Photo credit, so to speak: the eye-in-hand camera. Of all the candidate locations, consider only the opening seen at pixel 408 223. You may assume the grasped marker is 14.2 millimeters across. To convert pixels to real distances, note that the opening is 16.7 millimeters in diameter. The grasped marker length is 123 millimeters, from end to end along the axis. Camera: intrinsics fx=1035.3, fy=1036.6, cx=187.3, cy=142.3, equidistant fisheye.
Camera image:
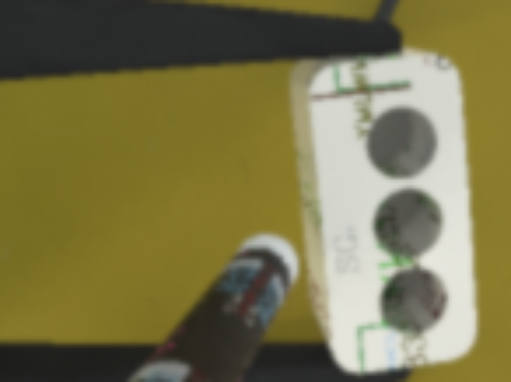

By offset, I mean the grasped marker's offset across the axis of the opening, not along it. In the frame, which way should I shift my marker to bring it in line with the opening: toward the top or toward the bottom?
top
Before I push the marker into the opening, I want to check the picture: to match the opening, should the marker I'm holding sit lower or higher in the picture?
higher
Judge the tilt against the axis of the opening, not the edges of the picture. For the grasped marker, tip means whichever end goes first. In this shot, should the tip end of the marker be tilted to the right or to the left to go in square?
It should be tilted to the left.
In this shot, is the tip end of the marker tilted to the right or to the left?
It's tilted to the right.
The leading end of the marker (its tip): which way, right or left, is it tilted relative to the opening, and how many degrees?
Right, 14°
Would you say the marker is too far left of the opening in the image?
Yes
